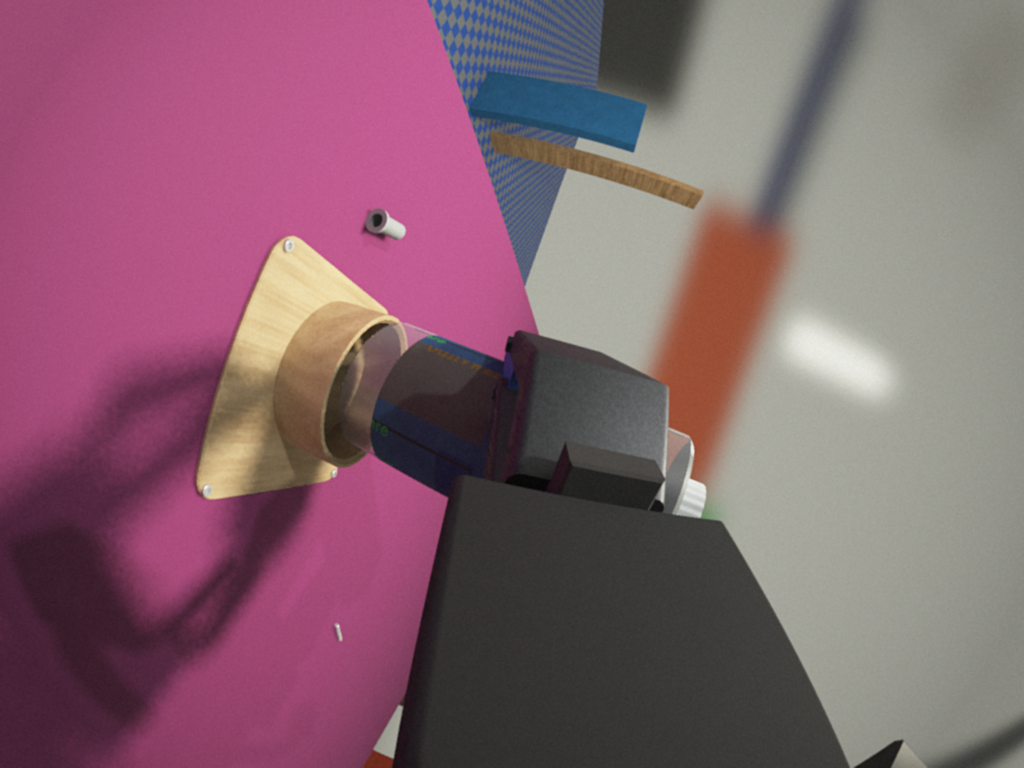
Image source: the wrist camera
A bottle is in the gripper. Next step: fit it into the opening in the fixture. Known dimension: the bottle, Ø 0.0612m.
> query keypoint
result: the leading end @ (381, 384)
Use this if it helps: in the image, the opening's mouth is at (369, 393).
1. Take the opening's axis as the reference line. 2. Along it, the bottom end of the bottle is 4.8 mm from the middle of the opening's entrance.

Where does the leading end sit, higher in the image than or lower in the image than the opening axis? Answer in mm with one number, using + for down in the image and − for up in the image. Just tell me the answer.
-6.1
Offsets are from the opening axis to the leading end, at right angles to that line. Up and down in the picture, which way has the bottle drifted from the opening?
Up
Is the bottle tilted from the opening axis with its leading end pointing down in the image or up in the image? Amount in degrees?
up, 4 deg
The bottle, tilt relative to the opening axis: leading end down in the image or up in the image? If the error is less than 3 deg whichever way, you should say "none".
up
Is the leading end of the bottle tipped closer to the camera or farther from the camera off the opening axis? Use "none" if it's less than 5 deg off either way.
farther
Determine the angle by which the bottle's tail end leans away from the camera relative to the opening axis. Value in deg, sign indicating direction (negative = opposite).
-8
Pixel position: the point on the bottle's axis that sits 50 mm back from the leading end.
(473, 428)
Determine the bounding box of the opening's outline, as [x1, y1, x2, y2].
[327, 324, 404, 460]
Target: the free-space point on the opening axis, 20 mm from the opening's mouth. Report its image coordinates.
(406, 408)
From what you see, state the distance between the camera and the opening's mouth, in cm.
19.4 cm
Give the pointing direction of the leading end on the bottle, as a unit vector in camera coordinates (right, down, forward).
[-0.89, -0.37, 0.27]
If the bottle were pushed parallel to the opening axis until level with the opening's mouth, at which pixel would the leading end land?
(373, 381)
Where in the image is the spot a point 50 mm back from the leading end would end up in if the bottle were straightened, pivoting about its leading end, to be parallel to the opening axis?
(481, 421)
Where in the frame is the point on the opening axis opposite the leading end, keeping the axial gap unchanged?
(378, 397)
